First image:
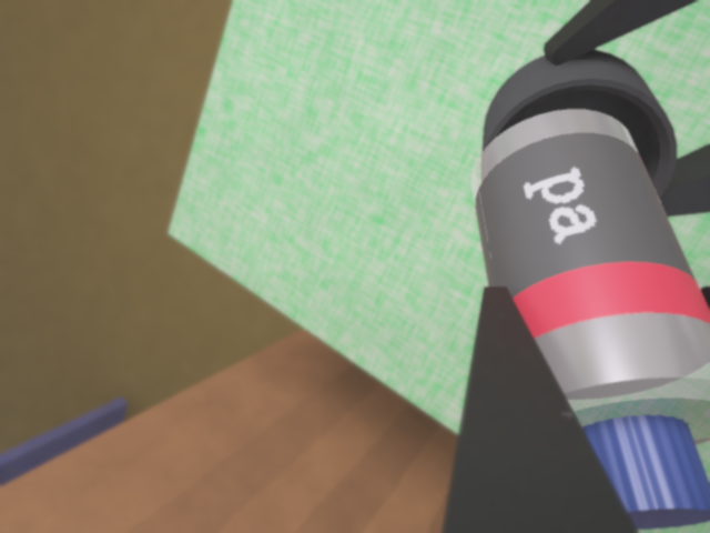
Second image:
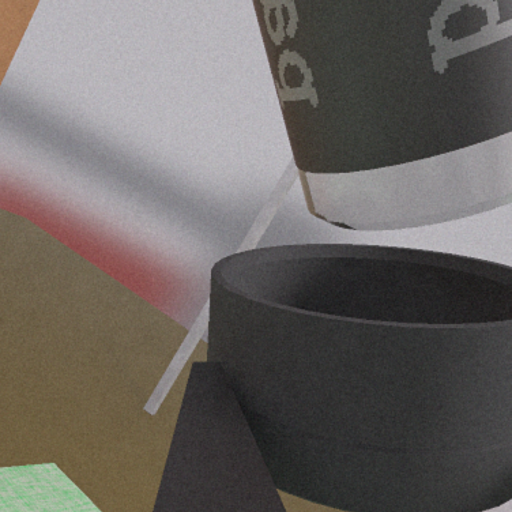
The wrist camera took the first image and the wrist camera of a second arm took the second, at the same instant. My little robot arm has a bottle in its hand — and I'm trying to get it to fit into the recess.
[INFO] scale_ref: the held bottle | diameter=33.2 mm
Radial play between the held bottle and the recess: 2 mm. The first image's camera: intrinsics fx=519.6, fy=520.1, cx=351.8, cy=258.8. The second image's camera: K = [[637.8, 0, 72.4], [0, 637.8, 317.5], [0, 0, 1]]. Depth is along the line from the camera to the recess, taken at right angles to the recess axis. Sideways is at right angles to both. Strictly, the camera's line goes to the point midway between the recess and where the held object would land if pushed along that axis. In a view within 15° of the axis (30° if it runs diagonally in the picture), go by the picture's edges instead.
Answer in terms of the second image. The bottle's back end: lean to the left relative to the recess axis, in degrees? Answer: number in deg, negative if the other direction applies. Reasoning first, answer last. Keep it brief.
Leading end at [436, 185]
20 mm back along its center line: [408, 37]
If it were straight, that would be at [461, 26]
The difference has a component of 52.0 px to the left
At about 8.99 px/mm, that's 52.0 / 8.99 = 5.8 mm
Its back end leans asin(5.8 / 20) = 17° that way, so its leading end points to the right
Answer: 17
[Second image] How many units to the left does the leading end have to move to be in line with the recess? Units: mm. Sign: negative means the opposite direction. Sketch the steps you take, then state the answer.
Leading end at [436, 185], recess at [372, 276]
Gap along the axis ≈ 11.5 mm
Pushed straight in, it lands at [423, 267]
Its miss has a component of 49.0 px to the right
Scale that way ≈ 8.01 px/mm
Offset = 49.0 / 8.01 = 6.1 mm
Answer: 6.1
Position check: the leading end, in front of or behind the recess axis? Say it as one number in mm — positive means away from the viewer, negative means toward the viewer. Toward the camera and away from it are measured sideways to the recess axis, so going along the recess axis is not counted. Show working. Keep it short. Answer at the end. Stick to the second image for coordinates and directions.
The second image: leading end at [436, 185], recess at [372, 276]
The first image: leading end at [547, 165], recess at [573, 169]
Let g be the gap along the axis, d the offset away from the second image's camera, and s the offset to the right in the second image
s ≈ 6.1 mm
In the second image it looks 13.0 mm out along the axis: 0.97 g + 0.24 d - 0.01 s = 13.0
In the first image it looks -4.9 mm across the axis (right is positive): -0.92 d + 0.39 s = -4.9
Solving: g = 11.5 mm, d = 7.9 mm
Answer: 7.9
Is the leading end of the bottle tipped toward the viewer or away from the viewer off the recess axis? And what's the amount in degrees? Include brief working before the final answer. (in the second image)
If it were straight, the bottle would be seen about 84° from end-on
It's seen about 72° from end-on
Its back end leans 84 - 72 = 12° toward the viewer, so its leading end points away from the viewer
Answer: away, 12 degrees
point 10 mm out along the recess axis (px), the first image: [578, 190]
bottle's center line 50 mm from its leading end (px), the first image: [612, 383]
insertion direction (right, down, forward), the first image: [0.22, -0.60, 0.77]
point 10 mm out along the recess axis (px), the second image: [382, 202]
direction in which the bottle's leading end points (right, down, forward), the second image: [0.36, 0.87, 0.33]
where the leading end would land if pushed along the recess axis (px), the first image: [544, 143]
